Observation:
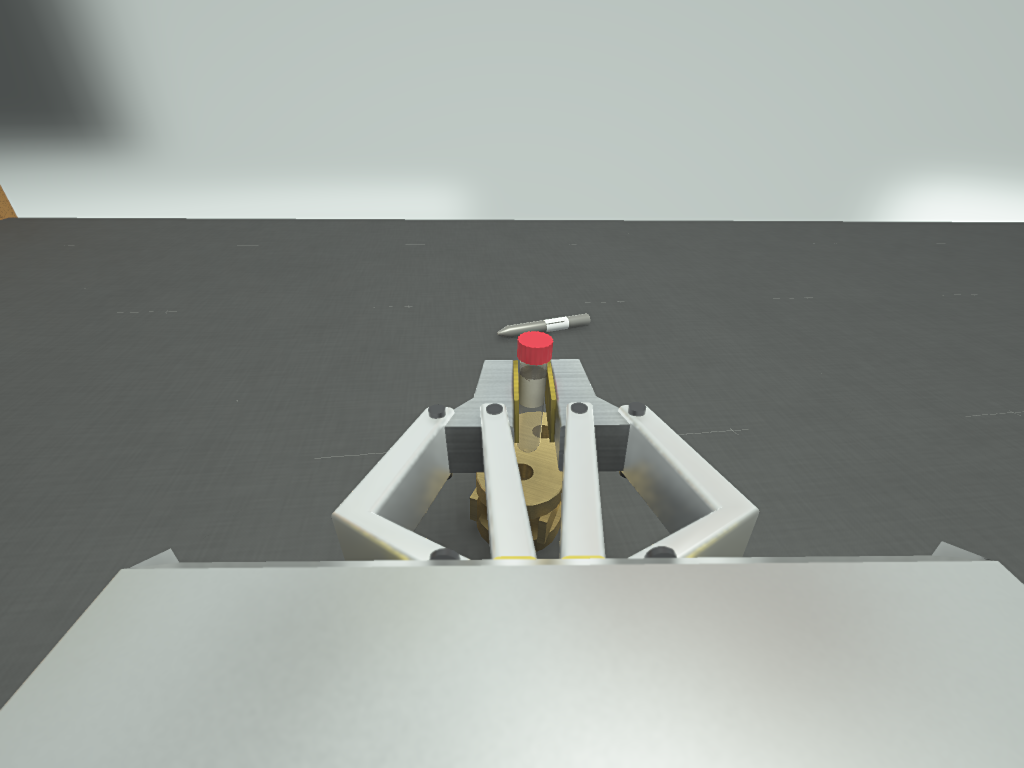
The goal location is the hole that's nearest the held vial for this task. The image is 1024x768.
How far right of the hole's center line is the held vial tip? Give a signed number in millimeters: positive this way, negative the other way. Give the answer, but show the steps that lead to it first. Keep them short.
Tip at (527, 449), hole at (521, 471)
Gap along the axis ≈ 13.4 mm
Pushed straight in, it lands at (525, 476)
Its miss has a component of 4.2 px right
Scale that way ≈ 2.62 px/mm
Offset = 4.2 / 2.62 = 1.6 mm
Answer: 1.6
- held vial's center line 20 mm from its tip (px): (530, 404)
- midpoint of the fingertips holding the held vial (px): (531, 380)
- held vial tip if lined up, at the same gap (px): (523, 444)
